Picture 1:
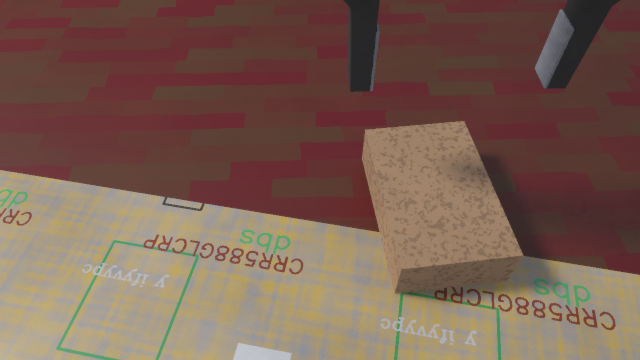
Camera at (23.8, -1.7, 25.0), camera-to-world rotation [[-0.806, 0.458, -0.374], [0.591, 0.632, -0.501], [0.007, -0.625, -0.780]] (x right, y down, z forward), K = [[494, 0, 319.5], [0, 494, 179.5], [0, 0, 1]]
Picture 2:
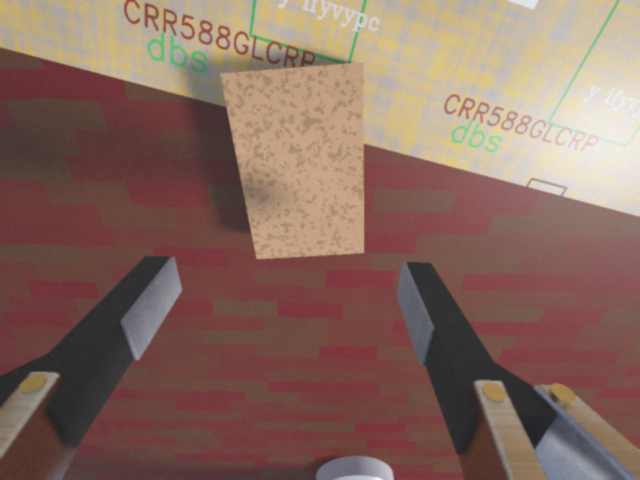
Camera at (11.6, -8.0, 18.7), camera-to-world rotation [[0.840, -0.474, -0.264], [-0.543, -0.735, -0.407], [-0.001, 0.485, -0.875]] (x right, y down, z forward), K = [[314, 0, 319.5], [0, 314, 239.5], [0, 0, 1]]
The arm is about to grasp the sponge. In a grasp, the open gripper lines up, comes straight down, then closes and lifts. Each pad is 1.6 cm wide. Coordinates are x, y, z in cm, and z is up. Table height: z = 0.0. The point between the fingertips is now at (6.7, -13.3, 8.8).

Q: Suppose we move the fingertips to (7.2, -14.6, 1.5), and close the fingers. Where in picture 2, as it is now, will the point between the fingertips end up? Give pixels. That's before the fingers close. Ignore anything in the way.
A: (319, 216)

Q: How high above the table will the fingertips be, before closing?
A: 1.5 cm

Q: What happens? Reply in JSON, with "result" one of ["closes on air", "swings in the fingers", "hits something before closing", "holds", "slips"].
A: {"result": "holds"}

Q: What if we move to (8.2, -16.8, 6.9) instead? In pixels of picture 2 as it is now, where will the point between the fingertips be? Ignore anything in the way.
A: (361, 291)

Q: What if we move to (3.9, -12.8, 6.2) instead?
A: (239, 263)
